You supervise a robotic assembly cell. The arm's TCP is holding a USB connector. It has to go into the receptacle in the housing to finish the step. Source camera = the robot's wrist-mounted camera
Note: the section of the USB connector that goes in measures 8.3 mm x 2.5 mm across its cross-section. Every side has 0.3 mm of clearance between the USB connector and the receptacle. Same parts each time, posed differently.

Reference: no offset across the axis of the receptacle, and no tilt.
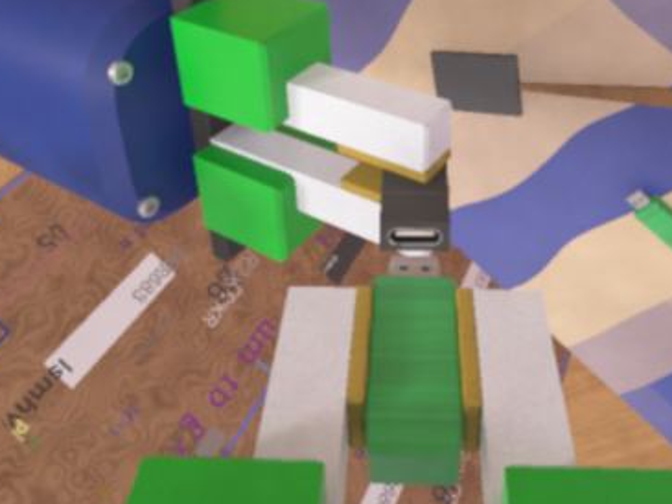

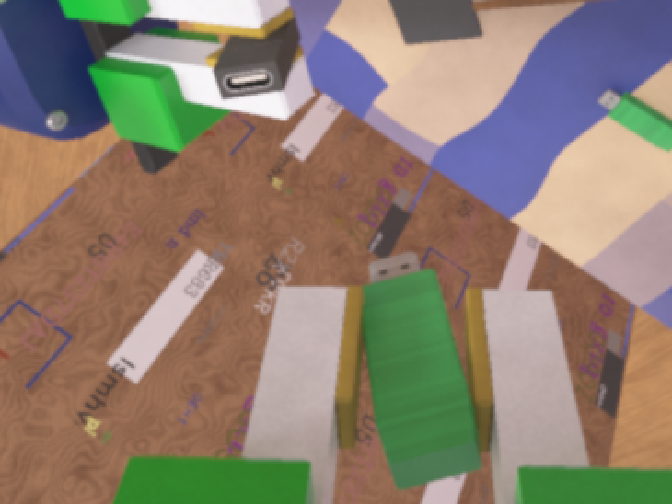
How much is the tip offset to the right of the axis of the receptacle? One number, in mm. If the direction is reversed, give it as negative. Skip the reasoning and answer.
31.7
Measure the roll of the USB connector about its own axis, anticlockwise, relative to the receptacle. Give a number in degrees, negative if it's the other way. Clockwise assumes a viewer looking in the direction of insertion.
1
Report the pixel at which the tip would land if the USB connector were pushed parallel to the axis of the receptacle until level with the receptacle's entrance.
(396, 168)

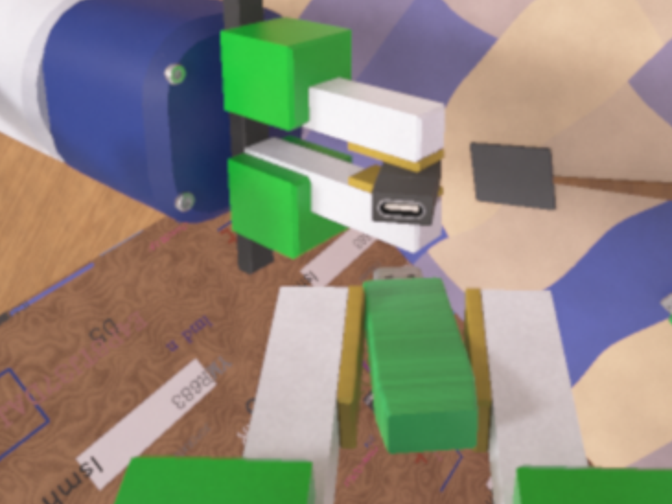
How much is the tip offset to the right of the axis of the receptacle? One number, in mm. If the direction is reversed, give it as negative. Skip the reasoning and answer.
2.5
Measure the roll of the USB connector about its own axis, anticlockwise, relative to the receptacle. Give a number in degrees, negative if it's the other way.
0
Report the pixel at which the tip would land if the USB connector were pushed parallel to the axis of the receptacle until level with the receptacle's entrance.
(414, 210)

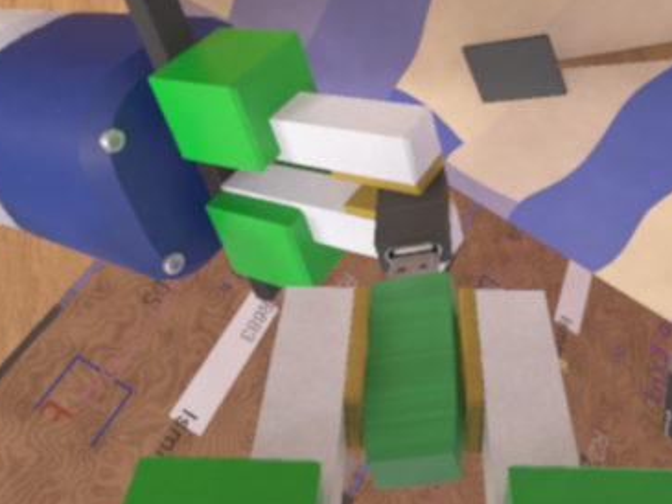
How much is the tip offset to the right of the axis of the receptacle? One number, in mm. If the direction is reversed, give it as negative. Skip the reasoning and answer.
0.2
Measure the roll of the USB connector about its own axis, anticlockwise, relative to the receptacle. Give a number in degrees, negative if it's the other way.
0
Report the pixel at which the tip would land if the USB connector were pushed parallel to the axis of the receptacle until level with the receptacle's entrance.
(414, 253)

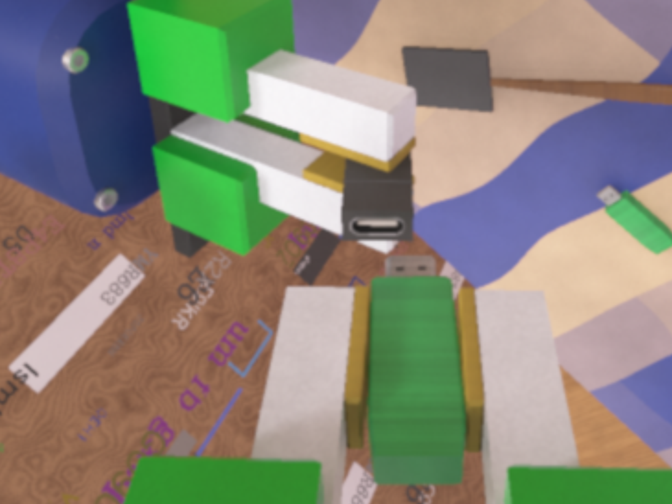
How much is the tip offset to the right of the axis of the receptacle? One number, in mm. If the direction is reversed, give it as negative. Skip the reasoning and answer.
5.6
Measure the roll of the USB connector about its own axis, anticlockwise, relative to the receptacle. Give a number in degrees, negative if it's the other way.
1
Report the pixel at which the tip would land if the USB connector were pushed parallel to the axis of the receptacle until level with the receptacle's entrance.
(409, 243)

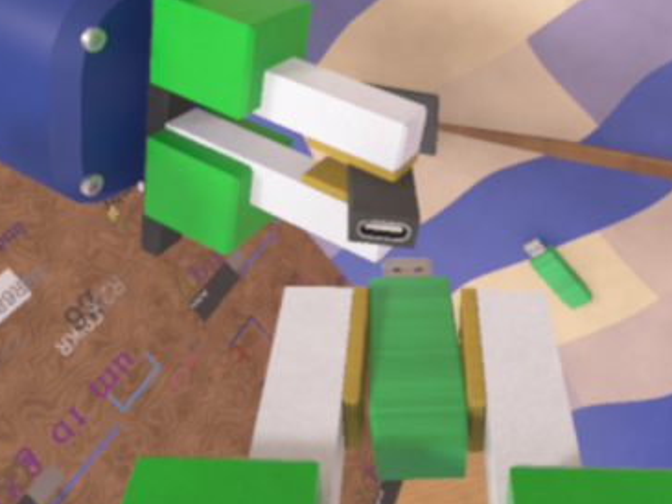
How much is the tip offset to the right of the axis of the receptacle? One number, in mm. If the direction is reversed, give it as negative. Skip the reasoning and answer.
3.5
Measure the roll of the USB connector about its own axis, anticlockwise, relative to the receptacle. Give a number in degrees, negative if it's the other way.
11
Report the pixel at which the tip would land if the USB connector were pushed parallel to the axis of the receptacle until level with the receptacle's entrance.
(403, 229)

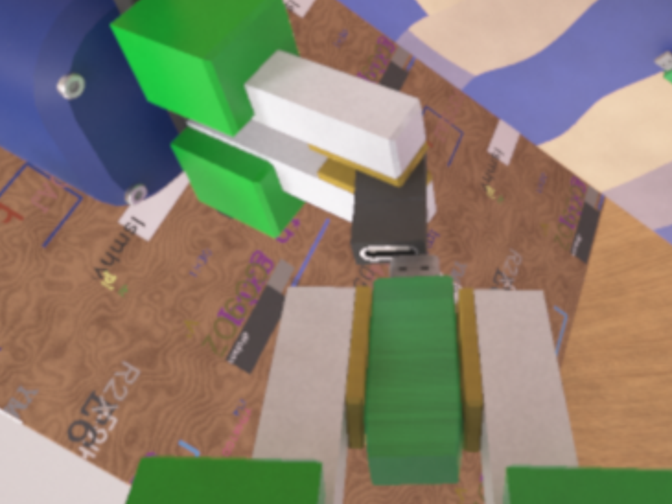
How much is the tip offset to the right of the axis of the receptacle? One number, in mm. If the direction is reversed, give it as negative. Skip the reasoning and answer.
4.2
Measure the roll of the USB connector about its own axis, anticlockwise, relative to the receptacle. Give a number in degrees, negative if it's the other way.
-2
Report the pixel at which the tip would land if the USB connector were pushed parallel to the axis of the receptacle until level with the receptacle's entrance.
(414, 257)

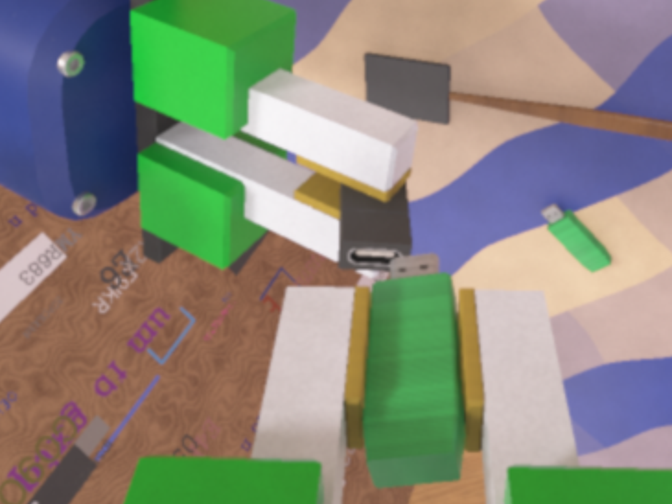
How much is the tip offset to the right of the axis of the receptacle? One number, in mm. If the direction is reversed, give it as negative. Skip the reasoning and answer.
6.8
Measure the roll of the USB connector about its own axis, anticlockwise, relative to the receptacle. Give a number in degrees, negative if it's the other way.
19
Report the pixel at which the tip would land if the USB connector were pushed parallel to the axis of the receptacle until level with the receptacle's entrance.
(413, 244)
